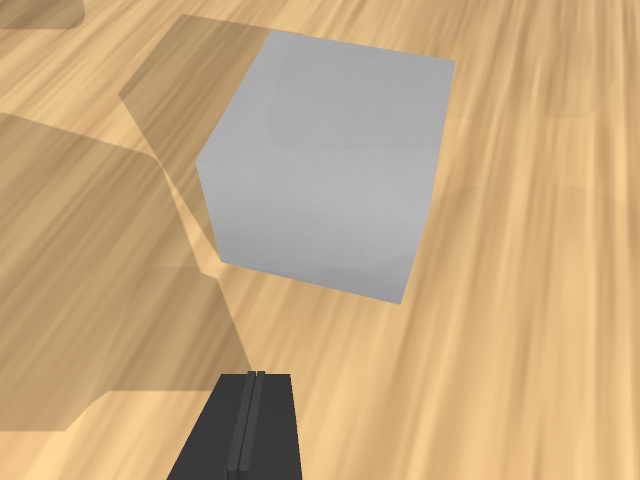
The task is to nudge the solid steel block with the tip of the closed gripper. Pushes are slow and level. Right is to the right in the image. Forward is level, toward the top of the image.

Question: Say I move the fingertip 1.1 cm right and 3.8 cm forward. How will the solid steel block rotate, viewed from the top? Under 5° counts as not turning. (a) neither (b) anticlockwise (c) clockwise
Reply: a

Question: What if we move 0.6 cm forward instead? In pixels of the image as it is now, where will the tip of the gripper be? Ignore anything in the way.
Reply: (259, 368)

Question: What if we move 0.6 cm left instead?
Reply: (224, 400)
